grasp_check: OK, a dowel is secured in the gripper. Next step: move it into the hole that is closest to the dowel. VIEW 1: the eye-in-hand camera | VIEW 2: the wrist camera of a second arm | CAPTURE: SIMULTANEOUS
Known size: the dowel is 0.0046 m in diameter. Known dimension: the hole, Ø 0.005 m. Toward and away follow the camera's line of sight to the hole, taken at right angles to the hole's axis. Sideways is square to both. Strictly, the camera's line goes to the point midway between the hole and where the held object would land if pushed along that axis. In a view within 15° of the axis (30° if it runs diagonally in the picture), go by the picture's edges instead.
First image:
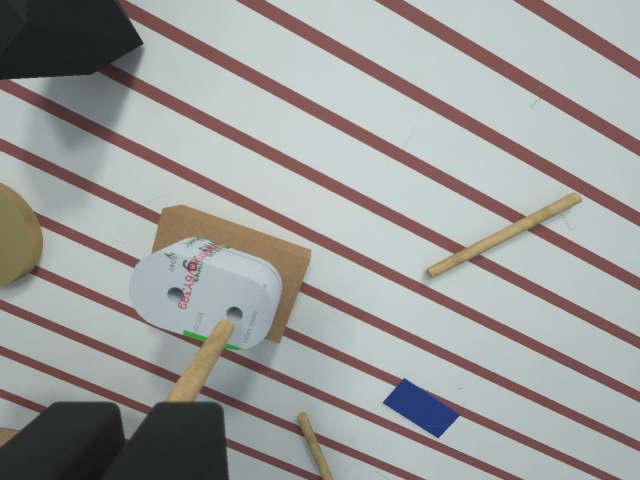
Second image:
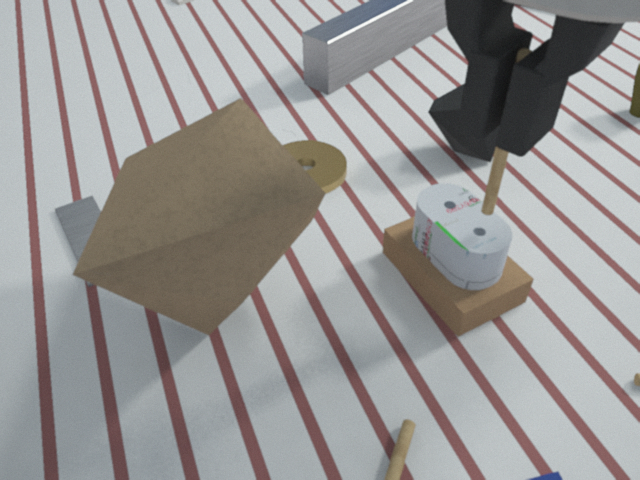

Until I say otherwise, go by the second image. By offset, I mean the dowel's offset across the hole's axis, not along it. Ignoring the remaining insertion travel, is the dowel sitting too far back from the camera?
Yes.
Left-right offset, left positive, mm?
-1 mm
